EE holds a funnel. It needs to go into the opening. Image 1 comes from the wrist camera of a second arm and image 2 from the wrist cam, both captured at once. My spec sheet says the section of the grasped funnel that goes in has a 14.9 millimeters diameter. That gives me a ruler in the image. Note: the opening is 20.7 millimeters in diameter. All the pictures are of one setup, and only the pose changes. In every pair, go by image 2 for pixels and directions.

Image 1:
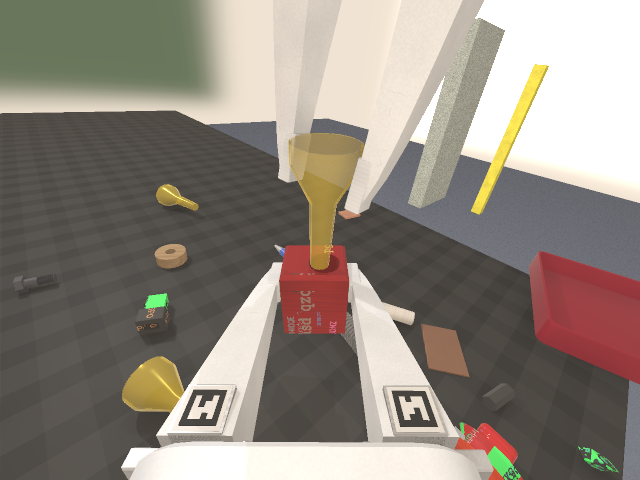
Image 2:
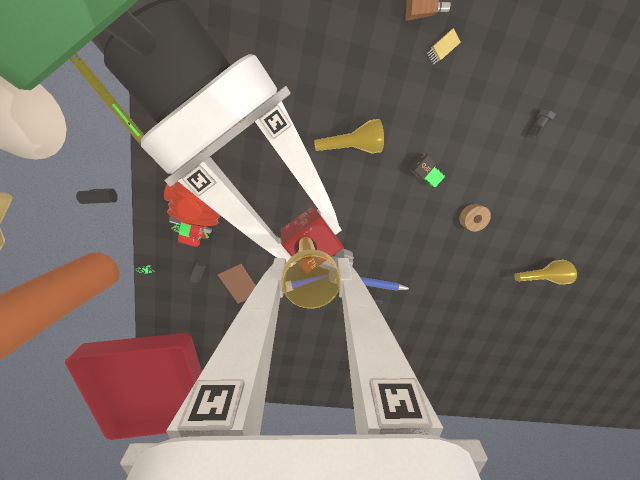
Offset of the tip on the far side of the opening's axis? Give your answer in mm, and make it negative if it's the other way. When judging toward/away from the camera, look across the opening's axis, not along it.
-5.4
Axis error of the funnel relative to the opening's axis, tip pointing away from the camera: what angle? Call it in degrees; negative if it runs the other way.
1
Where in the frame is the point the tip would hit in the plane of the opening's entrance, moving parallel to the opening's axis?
[305, 242]
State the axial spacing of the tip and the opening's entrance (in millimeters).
3.0 mm

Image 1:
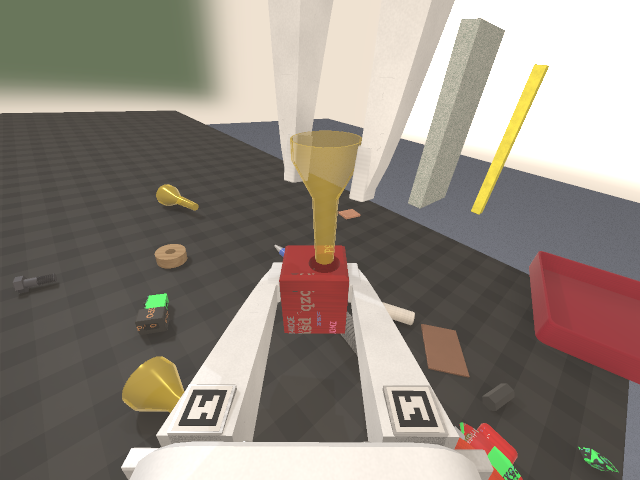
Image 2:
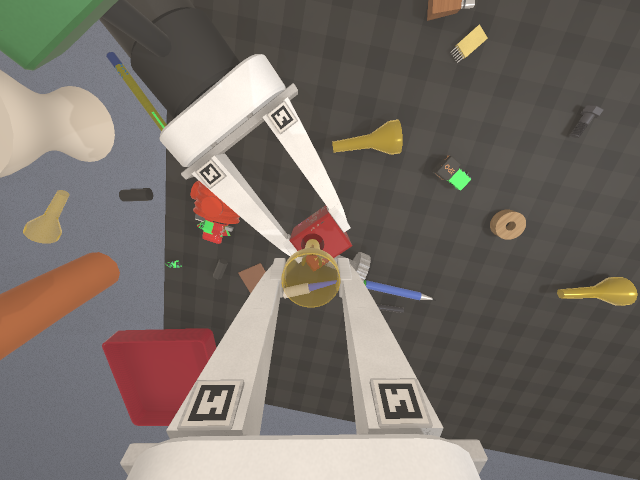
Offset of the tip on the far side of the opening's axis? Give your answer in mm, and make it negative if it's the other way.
0.0
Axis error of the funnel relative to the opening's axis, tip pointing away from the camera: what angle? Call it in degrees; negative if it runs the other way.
0
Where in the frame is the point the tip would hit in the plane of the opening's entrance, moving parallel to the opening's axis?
[312, 244]
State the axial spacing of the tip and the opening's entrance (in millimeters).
3.3 mm

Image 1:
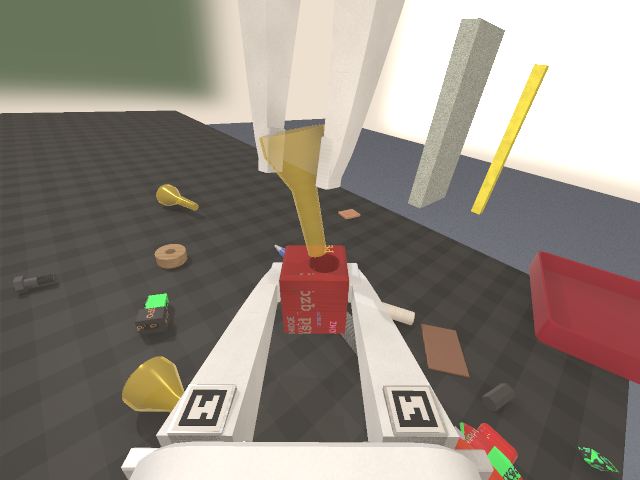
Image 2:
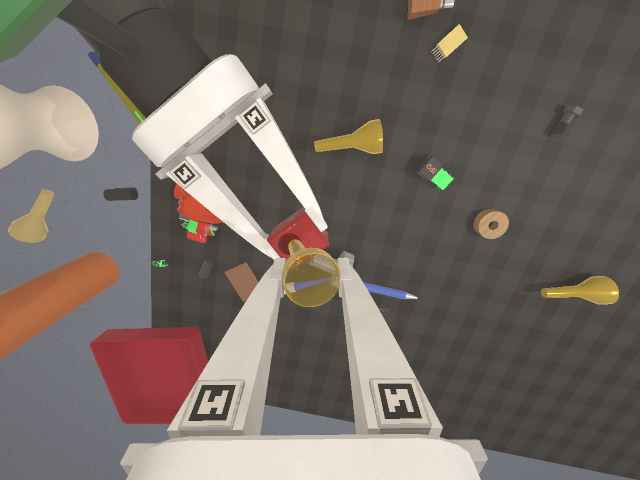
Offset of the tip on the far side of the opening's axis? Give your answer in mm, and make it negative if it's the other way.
-1.6
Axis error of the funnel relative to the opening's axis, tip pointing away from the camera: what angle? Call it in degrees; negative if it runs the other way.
4
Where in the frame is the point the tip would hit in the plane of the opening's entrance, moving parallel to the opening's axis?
[295, 244]
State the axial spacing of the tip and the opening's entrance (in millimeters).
6.0 mm

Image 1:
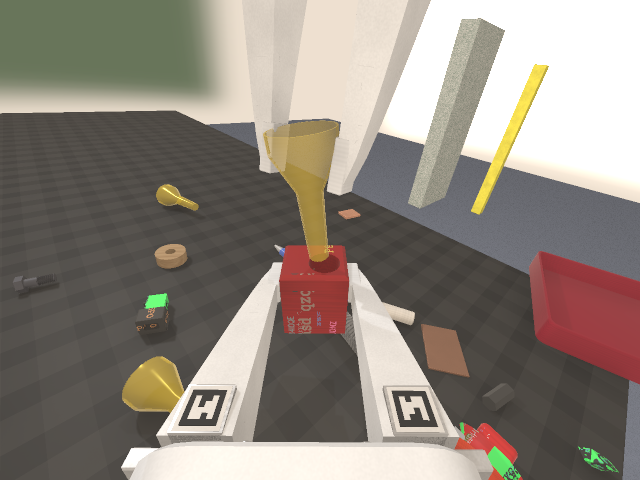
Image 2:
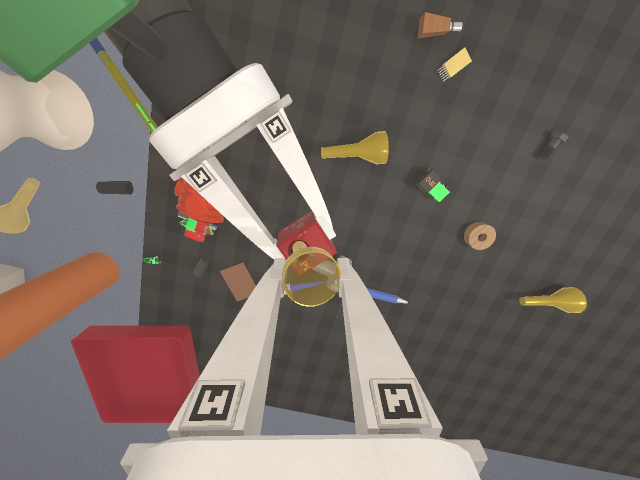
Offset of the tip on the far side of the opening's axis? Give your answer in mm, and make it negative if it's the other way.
-5.9
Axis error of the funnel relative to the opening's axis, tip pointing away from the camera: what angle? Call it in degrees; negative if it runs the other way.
3
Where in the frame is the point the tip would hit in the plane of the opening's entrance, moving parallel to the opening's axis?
[299, 244]
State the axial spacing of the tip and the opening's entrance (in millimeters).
9.1 mm

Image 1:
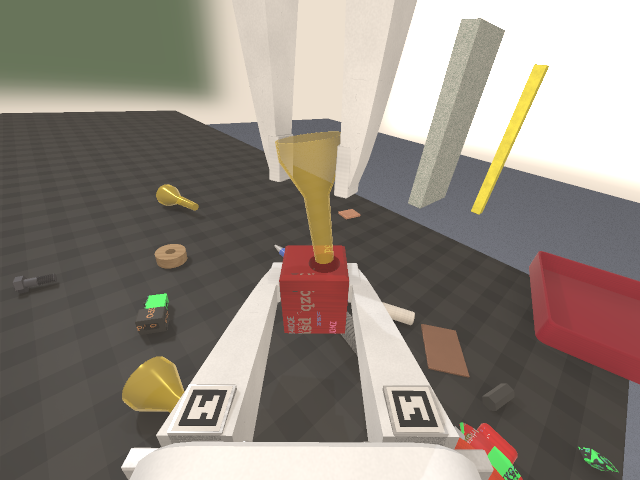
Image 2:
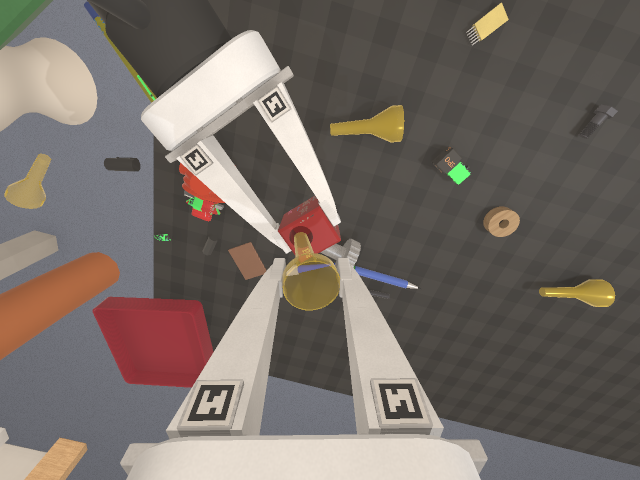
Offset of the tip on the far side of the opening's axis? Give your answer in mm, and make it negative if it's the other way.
0.0
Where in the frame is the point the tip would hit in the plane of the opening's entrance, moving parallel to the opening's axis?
[301, 237]
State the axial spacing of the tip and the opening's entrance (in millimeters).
3.0 mm

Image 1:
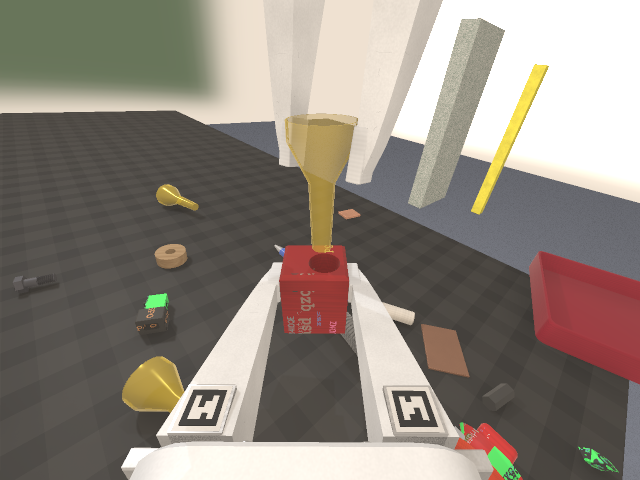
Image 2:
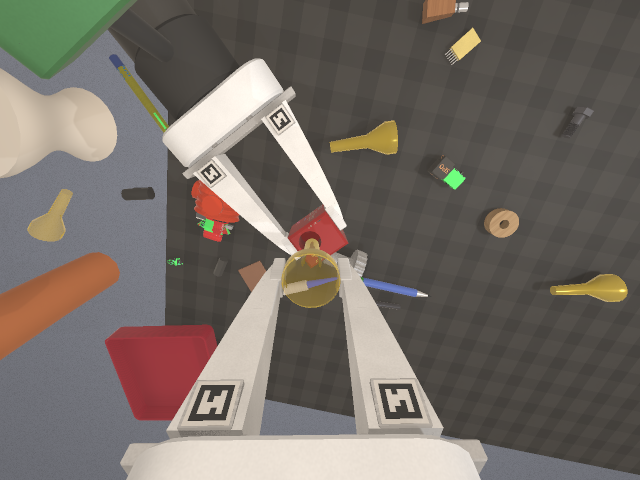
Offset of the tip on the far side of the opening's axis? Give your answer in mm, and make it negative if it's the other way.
-0.8
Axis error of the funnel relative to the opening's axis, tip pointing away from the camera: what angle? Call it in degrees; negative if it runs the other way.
0
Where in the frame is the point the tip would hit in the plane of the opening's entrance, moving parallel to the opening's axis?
[312, 241]
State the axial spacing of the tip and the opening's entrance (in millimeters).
11.9 mm
